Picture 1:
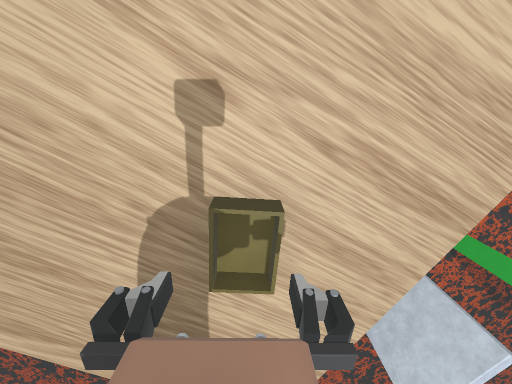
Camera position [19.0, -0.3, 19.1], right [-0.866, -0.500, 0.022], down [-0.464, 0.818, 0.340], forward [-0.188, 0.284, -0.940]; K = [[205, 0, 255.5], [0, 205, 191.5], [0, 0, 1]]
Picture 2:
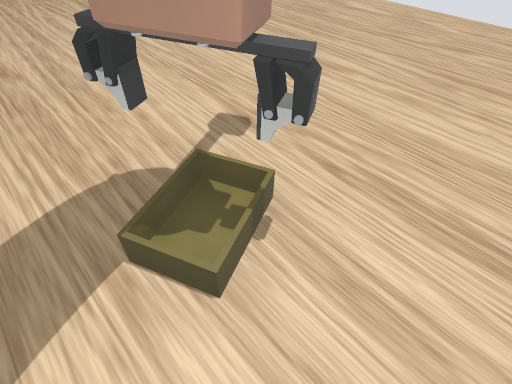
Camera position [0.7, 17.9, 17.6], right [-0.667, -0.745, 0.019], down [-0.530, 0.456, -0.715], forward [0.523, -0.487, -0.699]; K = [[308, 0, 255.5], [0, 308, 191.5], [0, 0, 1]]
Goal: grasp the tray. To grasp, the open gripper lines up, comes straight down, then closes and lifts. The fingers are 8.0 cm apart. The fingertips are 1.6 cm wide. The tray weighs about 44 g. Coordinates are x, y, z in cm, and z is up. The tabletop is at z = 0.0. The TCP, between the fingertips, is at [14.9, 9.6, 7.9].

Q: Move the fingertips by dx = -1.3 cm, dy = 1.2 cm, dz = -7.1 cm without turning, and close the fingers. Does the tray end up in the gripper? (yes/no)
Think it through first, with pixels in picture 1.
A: Open fingertips: [205, 242] and [282, 244]
Their height above the table: 0.8 cm
Way in: clear.
The fingers overlap it by 2.1 cm from their tips.
Width at the pads: 6.6 cm
Once gripped, the pads press on it head-on.
Weight: about 44 g
Center of mass: [244, 244], 0.1 cm horizontally from the middle of where it's gripped
The pads can hold that.
Answer: yes
